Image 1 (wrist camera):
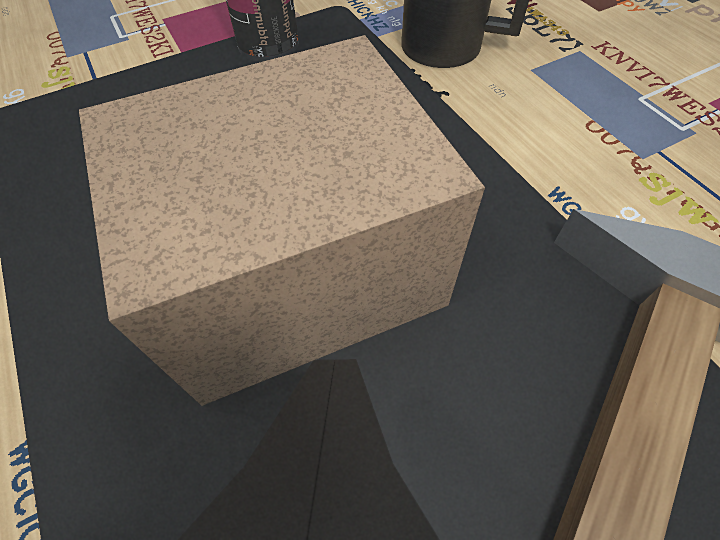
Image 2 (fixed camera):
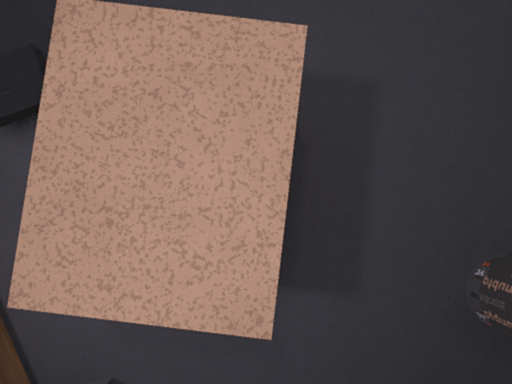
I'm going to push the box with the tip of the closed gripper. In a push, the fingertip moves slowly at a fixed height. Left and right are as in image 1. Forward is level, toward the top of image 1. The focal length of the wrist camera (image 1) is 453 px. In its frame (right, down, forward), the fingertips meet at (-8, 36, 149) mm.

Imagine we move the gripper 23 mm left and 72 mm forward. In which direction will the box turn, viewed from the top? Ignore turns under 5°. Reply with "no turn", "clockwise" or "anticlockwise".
no turn
